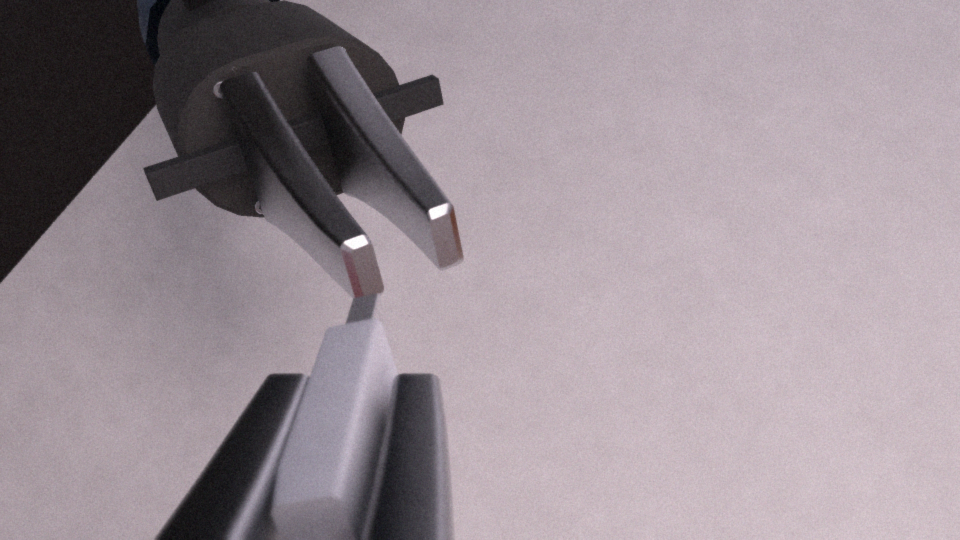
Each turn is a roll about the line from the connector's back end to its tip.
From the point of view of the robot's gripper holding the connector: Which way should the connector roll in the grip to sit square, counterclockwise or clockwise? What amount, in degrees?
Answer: Clockwise, 12°
